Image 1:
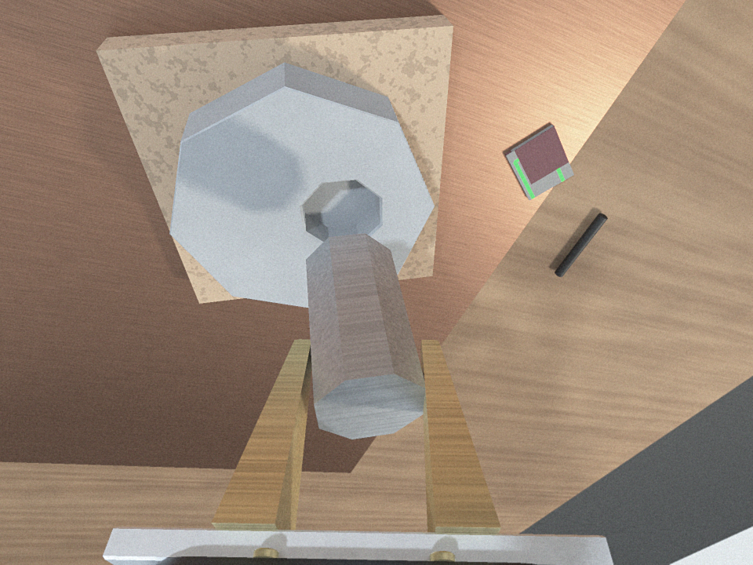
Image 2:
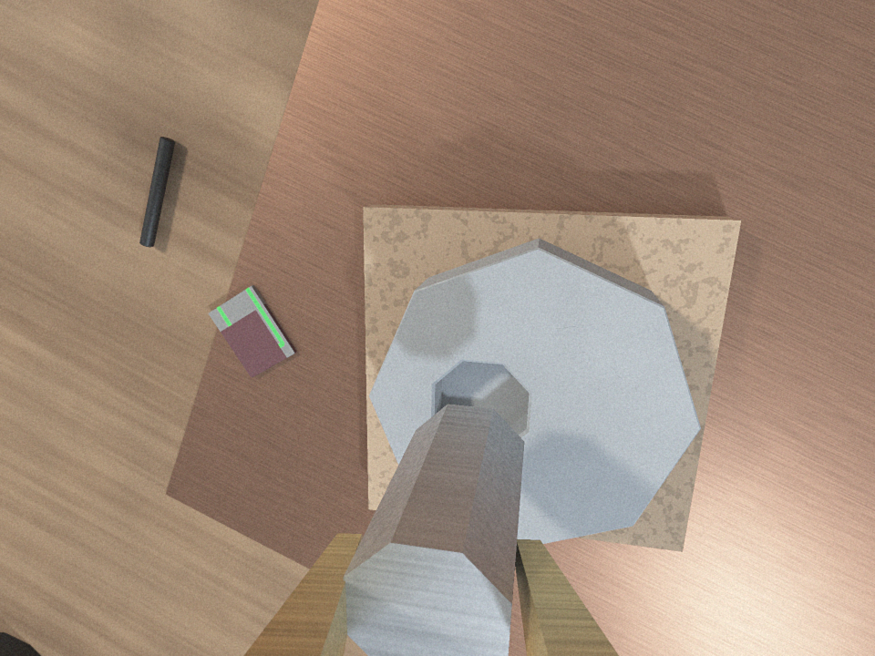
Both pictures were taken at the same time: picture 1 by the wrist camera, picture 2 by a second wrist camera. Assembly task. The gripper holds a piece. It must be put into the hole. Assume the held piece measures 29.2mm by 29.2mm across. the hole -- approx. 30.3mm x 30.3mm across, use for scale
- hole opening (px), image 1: x=342, y=216
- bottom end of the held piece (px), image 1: x=349, y=267
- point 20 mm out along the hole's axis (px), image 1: x=347, y=247
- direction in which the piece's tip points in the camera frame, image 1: [-0.14, -0.68, 0.72]
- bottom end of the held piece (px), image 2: x=468, y=455
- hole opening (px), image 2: x=480, y=407
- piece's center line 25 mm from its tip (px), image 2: x=453, y=510
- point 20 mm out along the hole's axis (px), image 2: x=472, y=436
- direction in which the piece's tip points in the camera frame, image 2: [0.19, -0.28, 0.94]
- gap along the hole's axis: 31 mm
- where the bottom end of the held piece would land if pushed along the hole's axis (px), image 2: x=481, y=407
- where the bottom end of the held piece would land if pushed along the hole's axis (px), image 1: x=341, y=216
